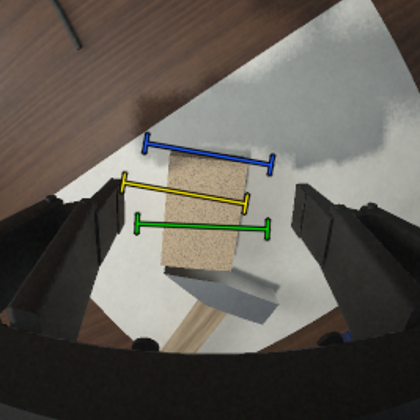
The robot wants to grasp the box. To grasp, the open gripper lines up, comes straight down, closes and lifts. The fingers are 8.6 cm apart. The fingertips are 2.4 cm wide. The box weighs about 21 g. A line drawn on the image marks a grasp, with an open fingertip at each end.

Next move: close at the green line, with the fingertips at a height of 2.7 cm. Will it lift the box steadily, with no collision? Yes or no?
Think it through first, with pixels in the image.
Open fingertips: (137, 223) and (267, 229)
Way in: clear.
Between the pads: nothing. They close 0.7 cm short of it.
Answer: No
